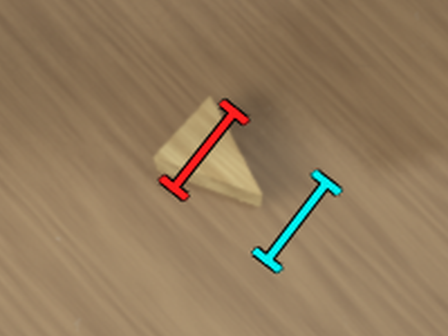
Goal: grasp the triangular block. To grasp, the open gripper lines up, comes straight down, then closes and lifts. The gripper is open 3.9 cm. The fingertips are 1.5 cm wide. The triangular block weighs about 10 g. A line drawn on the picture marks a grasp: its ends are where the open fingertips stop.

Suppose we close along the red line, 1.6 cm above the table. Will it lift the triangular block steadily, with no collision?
Yes.
